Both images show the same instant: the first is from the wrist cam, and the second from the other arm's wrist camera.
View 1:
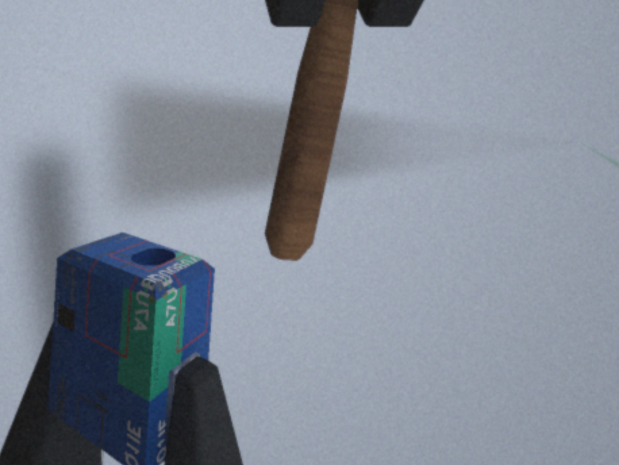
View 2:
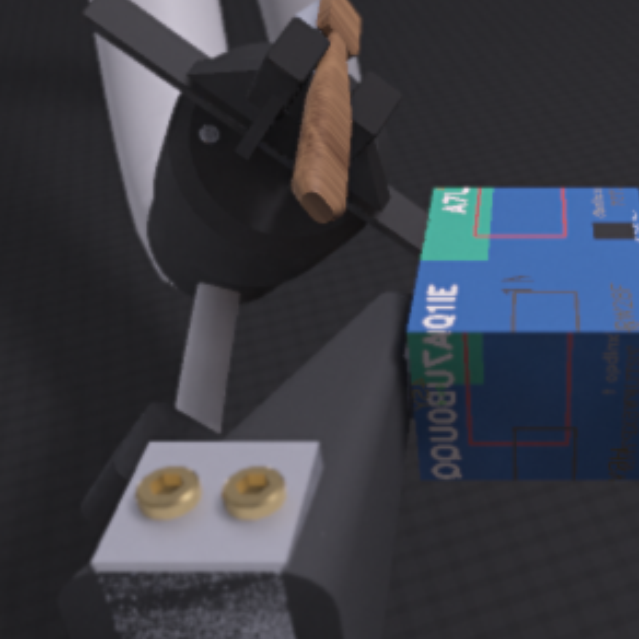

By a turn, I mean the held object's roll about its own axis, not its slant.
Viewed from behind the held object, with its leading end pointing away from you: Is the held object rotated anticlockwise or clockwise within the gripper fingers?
Anticlockwise
